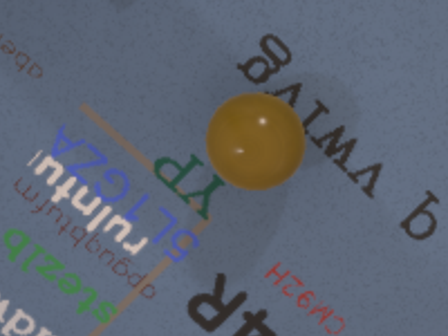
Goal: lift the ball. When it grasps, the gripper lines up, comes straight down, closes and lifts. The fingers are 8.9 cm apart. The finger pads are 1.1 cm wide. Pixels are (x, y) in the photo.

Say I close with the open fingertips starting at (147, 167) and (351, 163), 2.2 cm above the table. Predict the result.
It's held firmly, and lifts cleanly.
